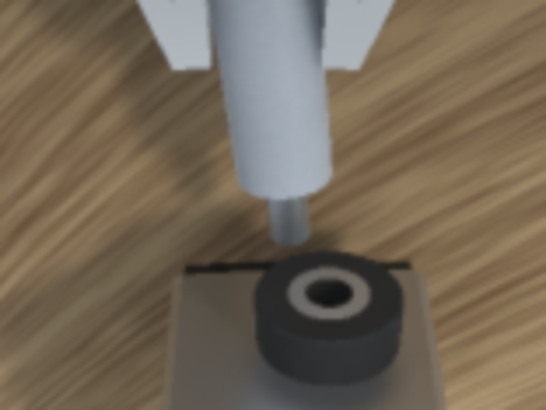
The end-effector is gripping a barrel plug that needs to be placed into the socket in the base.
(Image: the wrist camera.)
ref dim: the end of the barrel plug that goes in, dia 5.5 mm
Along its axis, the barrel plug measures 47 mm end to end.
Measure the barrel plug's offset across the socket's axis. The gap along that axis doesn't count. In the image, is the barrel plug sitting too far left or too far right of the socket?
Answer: Left
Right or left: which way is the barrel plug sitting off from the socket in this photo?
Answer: left
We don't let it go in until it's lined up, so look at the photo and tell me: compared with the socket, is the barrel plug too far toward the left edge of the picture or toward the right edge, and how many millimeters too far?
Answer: Toward the left edge, 4.9 mm
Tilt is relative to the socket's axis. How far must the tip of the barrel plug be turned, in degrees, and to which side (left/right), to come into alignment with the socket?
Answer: 3 degrees, left
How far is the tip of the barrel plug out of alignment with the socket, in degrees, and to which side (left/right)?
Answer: 3 degrees, right
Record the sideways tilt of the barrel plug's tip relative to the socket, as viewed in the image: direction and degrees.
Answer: Right, 3°
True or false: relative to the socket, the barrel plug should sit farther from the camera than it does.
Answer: False
